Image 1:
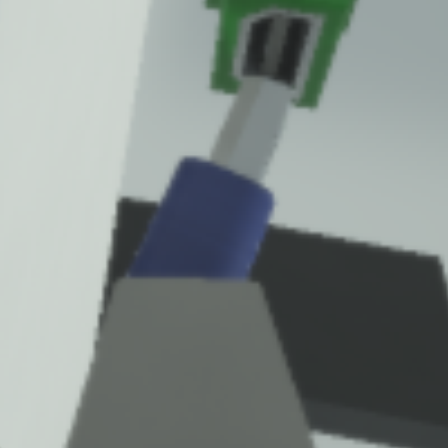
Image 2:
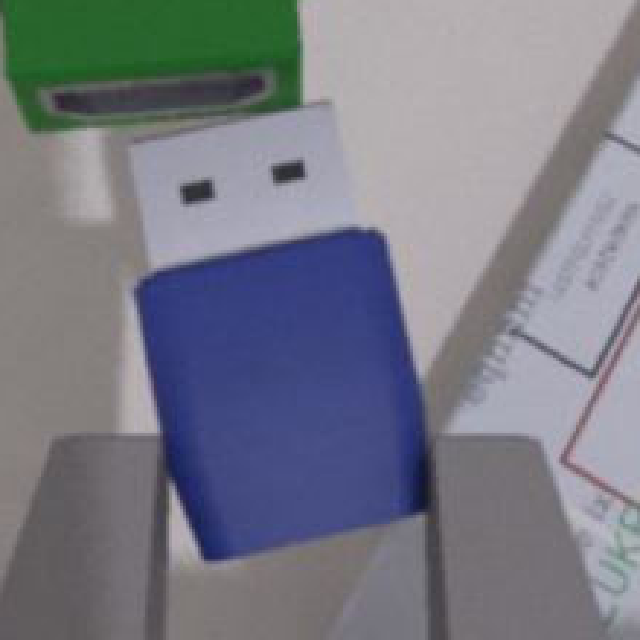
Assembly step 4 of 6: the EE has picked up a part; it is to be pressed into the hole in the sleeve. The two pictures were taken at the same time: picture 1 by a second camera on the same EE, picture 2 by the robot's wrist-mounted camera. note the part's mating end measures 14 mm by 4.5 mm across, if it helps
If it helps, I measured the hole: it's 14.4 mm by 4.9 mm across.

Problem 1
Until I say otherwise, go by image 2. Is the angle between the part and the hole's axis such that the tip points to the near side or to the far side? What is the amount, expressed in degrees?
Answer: Near side, 13°
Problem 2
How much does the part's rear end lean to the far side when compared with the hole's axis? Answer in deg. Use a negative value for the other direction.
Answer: 13
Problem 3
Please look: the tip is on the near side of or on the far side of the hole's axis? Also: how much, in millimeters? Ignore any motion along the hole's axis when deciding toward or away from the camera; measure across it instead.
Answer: Near side, 0.2 mm
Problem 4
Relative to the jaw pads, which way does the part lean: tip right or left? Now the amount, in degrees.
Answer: Left, 12°
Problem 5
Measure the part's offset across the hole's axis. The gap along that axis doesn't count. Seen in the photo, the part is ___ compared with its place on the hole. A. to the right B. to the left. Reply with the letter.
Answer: A
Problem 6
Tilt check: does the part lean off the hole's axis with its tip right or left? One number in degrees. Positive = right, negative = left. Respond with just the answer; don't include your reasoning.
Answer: -8
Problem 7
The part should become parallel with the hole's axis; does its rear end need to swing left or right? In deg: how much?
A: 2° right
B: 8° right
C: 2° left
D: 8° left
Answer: D
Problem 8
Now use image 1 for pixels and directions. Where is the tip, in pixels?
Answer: (265, 102)
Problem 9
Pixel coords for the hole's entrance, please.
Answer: (273, 54)
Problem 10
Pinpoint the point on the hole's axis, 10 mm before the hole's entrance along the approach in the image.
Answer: (256, 160)
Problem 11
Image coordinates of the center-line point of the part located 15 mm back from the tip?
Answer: (198, 258)
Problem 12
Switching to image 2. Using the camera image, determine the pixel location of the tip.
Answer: (230, 124)
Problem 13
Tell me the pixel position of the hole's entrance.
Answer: (160, 97)
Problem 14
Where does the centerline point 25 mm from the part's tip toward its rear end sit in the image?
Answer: (309, 500)
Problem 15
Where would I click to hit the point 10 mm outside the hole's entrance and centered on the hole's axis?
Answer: (168, 237)
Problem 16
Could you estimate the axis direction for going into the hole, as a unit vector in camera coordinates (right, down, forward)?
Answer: [-0.10, -0.89, 0.45]
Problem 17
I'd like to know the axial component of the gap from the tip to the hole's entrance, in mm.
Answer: 2.5 mm
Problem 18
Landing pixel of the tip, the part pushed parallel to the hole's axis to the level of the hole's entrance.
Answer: (227, 90)
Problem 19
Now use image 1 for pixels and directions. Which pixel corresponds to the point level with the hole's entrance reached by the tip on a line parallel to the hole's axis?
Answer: (269, 77)
